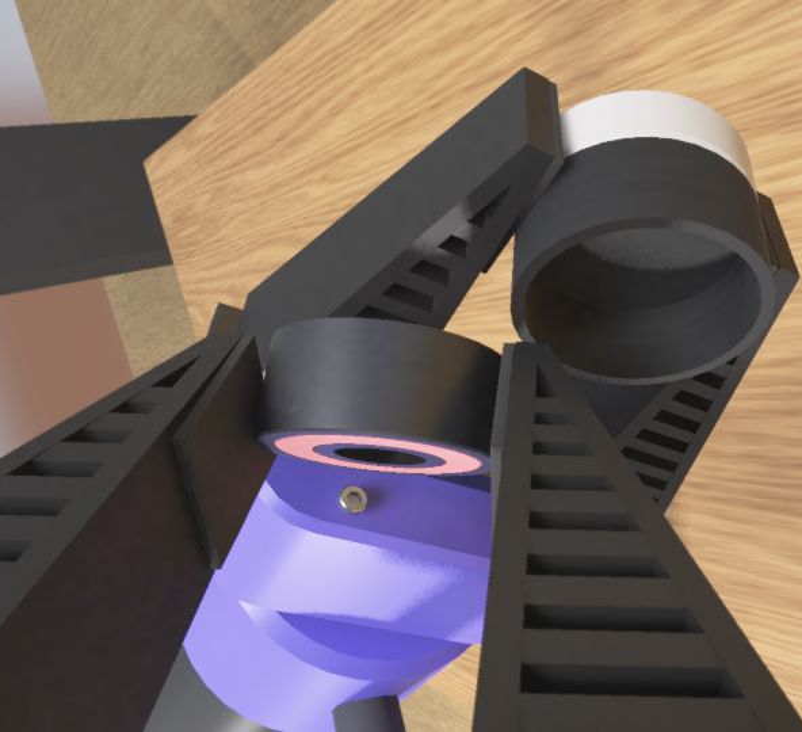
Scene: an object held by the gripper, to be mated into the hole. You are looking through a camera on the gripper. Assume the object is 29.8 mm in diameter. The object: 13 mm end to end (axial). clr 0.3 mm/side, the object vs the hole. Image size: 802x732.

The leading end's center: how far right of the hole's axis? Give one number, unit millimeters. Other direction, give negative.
-31
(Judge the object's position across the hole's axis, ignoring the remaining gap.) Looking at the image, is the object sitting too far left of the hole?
Yes
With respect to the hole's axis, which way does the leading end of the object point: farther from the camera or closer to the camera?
Closer
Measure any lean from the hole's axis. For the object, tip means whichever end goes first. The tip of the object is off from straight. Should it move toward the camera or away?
away
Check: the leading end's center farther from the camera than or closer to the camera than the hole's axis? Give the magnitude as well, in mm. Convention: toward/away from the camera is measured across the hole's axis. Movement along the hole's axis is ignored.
5 mm farther
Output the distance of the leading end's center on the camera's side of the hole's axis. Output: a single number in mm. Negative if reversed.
-5
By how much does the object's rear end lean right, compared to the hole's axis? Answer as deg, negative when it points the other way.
-2
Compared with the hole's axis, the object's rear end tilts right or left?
Left
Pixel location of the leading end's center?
x=393, y=358
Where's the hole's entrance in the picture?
x=641, y=312
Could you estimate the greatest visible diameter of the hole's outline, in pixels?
238
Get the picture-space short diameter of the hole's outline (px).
149
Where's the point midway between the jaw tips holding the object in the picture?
x=386, y=399
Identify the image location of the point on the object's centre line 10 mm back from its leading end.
x=383, y=434
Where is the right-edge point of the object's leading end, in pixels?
x=508, y=367
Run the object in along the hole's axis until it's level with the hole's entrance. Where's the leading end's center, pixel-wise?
x=398, y=325
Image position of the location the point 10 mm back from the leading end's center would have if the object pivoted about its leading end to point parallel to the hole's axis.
x=382, y=425
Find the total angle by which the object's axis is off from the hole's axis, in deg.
18
